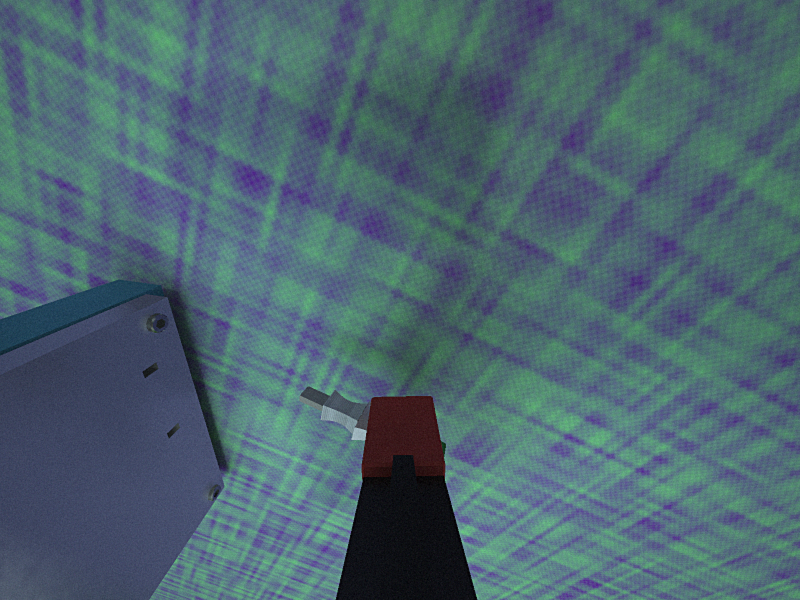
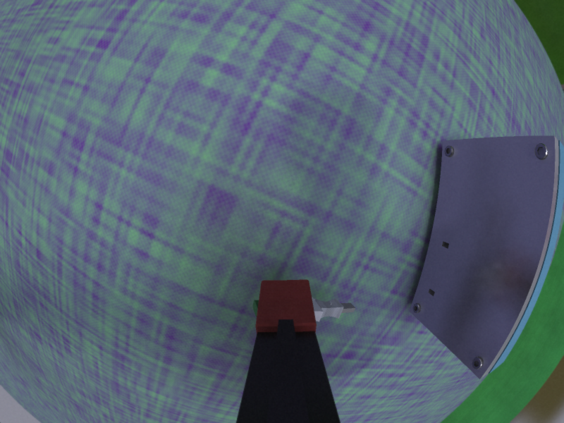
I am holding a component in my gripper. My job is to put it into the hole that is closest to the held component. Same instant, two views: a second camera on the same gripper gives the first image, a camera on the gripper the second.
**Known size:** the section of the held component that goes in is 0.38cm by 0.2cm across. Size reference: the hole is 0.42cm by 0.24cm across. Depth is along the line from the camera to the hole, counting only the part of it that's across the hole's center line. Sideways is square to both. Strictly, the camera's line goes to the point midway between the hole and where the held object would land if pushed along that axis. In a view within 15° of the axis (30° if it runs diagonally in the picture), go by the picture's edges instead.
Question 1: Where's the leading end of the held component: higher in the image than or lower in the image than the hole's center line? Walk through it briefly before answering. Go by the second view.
Leading end at (352, 307), hole at (431, 292)
Gap along the axis ≈ 44.9 mm
Pushed straight in, it lands at (431, 294)
Its miss has a component of 2.4 px down in the image
Scale that way ≈ 1.99 px/mm
Offset = 2.4 / 1.99 = 1.2 mm
=> Lower
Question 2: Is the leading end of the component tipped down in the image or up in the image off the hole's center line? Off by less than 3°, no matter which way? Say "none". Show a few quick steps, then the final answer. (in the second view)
Leading end at (352, 307)
30 mm back along its center line: (281, 309)
If it were straight, that would be at (276, 310)
The difference has a component of 1.8 px up in the image
At about 2.78 px/mm, that's 1.8 / 2.78 = 0.6 mm
Its back end leans asin(0.6 / 30) = 1° that way, so its leading end points down in the image
=> none
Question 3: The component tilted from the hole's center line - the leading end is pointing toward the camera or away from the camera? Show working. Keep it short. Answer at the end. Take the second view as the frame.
If it were straight, the component would be seen about 64° from end-on
It's seen about 50° from end-on
Its back end leans 64 - 50 = 14° toward the camera, so its leading end points away from the camera
=> Away
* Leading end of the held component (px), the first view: (303, 393)
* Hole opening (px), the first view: (150, 370)
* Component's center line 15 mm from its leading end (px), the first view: (354, 416)
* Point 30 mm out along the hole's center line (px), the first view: (252, 386)
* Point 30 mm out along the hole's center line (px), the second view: (383, 300)
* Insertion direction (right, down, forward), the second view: [0.99, 0.07, 0.14]
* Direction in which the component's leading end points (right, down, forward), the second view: [0.92, 0.19, 0.33]
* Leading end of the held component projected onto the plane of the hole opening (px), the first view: (147, 368)
